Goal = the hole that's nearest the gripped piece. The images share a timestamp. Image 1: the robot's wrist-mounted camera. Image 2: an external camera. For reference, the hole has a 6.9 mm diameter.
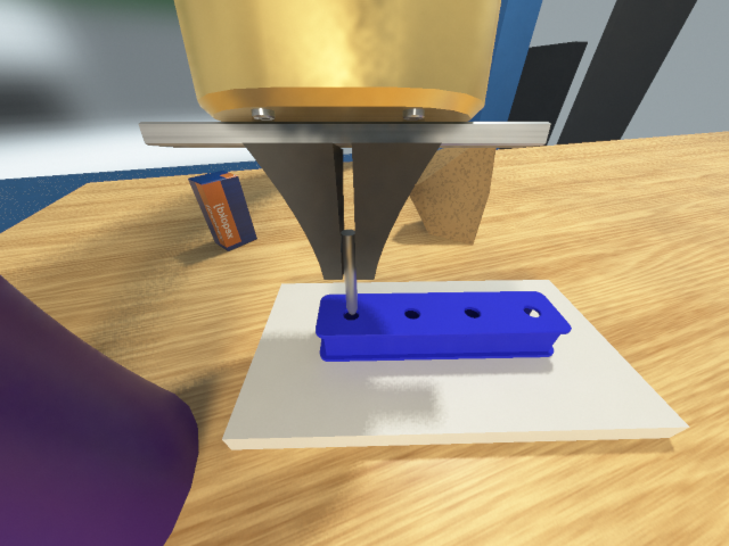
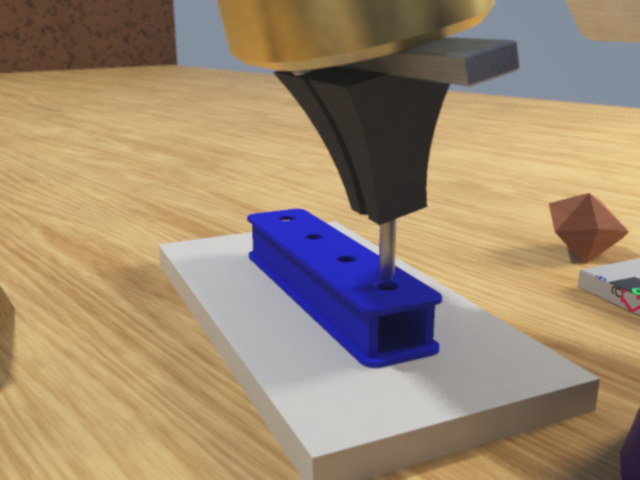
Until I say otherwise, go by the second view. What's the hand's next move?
It's lined up and straight, so guide it straight in.
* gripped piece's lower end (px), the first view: x=352, y=311
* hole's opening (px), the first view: x=351, y=314
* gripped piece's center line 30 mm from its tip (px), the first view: x=349, y=254
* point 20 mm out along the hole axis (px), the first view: x=349, y=279
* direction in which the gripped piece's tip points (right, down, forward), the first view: [0.00, 0.79, 0.62]
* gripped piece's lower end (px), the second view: x=386, y=279
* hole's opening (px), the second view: x=386, y=285
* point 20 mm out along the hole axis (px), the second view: x=388, y=222
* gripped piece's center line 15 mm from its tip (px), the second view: x=387, y=231
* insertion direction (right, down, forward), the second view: [0.00, 0.95, 0.31]
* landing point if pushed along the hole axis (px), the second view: x=386, y=285
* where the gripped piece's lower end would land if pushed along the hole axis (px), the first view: x=352, y=314
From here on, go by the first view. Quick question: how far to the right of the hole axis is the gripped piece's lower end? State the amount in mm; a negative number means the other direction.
0.5
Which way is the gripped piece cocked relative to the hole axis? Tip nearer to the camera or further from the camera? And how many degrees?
0 deg
